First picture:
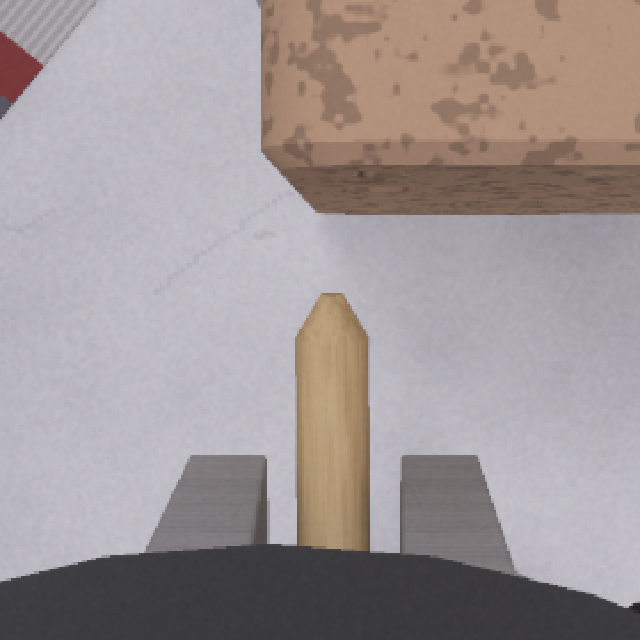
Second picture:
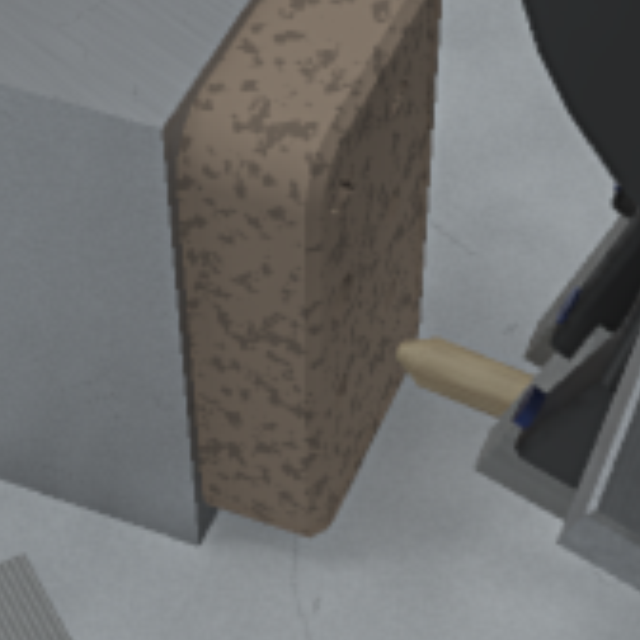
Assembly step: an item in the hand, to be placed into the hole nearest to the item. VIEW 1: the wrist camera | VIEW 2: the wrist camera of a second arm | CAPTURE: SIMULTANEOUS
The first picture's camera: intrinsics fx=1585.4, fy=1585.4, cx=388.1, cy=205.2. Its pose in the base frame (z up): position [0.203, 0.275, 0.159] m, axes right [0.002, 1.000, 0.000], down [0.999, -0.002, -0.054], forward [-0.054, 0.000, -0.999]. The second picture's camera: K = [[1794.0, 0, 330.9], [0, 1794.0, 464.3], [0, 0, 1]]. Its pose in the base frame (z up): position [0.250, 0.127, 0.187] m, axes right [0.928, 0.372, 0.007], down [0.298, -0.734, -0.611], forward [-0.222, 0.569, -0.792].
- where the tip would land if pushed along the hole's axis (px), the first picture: (331, 190)
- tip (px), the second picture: (398, 349)
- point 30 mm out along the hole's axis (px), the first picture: (379, 526)
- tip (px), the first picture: (331, 293)
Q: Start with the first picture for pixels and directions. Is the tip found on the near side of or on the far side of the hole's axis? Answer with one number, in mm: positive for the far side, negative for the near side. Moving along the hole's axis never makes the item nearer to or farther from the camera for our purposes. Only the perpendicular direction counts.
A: 1.4
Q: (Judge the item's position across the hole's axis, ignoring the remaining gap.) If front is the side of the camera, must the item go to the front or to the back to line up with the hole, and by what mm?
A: To the front, 1.4 mm.
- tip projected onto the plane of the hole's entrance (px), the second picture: (330, 329)
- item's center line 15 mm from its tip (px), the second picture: (508, 394)
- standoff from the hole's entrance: 9.3 mm
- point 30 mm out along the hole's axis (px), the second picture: (566, 365)
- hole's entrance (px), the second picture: (342, 299)
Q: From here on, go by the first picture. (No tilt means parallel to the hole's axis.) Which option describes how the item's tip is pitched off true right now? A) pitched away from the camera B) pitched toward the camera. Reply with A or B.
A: B
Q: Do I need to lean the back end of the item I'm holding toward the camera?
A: Yes.
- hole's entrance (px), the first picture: (378, 189)
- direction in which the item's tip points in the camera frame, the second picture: [-0.92, -0.38, 0.11]
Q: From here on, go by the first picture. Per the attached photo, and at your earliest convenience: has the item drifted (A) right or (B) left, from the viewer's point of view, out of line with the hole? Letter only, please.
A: B
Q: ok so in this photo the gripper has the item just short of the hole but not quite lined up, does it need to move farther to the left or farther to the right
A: farther to the right
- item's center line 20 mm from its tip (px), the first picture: (333, 510)
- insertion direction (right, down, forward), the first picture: [0.00, -1.00, 0.05]
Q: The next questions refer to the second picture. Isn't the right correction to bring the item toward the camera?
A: No
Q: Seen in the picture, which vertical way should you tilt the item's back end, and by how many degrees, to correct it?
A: Up, 5.1°
